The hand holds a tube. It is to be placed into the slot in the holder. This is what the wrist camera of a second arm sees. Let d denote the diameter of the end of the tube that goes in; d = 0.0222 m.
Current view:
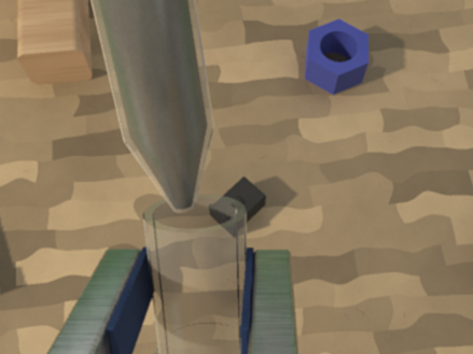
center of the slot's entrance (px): (195, 211)
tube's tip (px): (183, 208)
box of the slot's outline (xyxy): [152, 197, 236, 228]
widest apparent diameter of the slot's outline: 84 px
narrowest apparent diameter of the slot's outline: 31 px
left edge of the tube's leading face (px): (173, 210)
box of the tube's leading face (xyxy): [173, 204, 194, 212]
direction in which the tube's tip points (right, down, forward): [0.10, 0.87, 0.47]
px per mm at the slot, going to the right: 3.7
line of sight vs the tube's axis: 68.6°
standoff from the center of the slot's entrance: 2.9 mm
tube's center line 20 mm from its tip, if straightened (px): (177, 132)
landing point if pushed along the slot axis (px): (184, 218)

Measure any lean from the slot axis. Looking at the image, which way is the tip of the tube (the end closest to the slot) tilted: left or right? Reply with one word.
right

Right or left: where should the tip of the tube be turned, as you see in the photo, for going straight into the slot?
left

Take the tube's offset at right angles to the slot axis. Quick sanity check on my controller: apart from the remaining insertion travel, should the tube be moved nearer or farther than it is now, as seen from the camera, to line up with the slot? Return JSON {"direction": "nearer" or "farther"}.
{"direction": "farther"}

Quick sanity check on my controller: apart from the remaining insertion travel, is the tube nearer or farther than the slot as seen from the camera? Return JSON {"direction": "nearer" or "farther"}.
{"direction": "nearer"}

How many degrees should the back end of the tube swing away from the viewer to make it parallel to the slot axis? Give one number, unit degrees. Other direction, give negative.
0.1
